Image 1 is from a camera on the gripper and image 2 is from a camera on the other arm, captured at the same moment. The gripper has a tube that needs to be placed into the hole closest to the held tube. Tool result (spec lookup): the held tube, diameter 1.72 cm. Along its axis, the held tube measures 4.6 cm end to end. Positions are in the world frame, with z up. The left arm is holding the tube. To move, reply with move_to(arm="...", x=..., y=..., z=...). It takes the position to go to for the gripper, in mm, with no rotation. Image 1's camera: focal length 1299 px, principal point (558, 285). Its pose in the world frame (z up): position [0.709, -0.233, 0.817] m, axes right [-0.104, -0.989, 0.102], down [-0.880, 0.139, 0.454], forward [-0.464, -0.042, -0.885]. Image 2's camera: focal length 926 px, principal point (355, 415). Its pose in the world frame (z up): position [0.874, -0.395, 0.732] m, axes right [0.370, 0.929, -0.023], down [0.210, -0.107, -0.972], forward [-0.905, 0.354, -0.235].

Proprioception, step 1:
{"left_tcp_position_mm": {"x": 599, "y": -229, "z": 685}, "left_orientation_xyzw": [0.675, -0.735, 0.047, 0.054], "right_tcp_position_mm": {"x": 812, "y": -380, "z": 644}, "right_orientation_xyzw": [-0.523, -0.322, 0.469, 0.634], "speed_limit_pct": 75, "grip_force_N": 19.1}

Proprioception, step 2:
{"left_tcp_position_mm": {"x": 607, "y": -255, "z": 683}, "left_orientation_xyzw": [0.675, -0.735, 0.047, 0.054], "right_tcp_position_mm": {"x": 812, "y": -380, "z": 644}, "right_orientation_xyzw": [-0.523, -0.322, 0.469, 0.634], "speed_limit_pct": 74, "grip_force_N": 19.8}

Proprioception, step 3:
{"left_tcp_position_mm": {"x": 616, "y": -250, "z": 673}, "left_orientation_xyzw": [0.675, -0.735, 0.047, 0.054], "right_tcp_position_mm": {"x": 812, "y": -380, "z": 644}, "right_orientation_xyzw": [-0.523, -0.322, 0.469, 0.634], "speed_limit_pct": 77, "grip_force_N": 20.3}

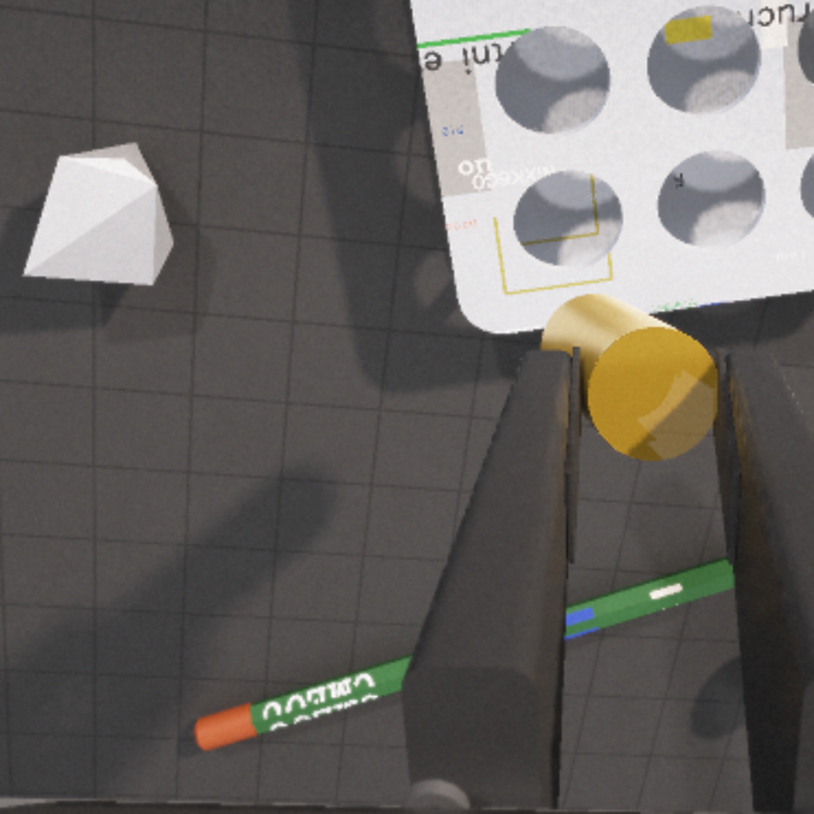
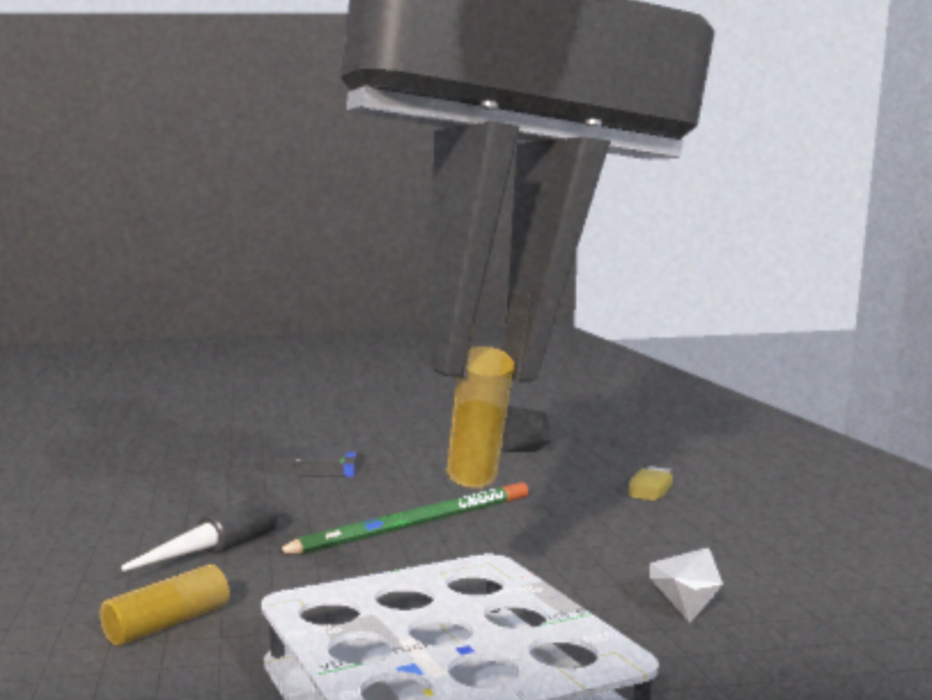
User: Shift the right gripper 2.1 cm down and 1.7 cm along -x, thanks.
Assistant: move_to(arm="right", x=795, y=-380, z=623)
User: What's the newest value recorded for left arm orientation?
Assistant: [0.675, -0.735, 0.047, 0.054]
